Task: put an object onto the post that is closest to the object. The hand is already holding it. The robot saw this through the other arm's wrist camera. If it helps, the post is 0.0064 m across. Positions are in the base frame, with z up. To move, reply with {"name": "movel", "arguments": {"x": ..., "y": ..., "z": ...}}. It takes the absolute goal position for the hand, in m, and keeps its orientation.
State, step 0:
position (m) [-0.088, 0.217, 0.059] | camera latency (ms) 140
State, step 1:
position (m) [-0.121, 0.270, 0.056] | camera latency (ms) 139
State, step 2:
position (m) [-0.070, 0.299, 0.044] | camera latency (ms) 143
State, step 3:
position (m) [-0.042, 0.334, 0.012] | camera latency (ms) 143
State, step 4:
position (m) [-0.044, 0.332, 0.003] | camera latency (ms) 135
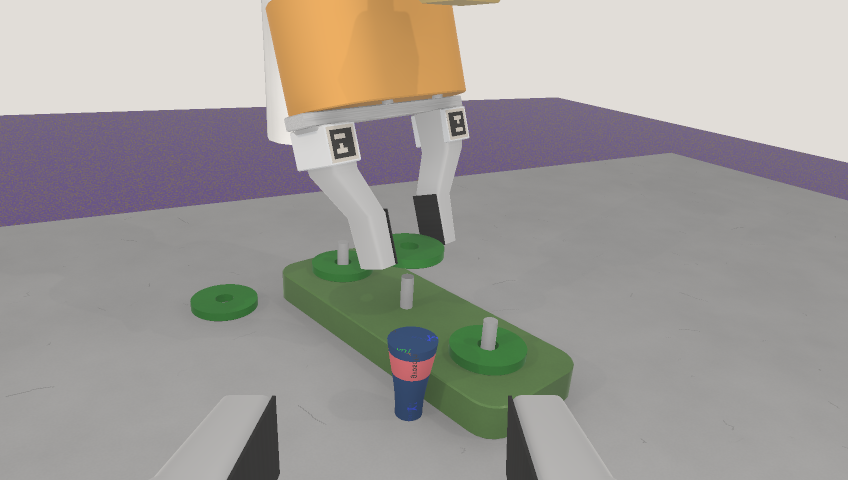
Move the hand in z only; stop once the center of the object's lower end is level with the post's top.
{"name": "movel", "arguments": {"x": -0.044, "y": 0.332, "z": -0.008}}

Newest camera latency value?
135 ms

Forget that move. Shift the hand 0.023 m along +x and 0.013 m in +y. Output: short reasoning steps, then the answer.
Now at [-0.044, 0.332, 0.003]
Move by [0.023, 0.013, 0.000]
x: -0.044 + 0.023 = -0.021
y: 0.332 + 0.013 = 0.345
z: 0.003 + 0.000 = 0.003
=> {"name": "movel", "arguments": {"x": -0.021, "y": 0.345, "z": 0.003}}
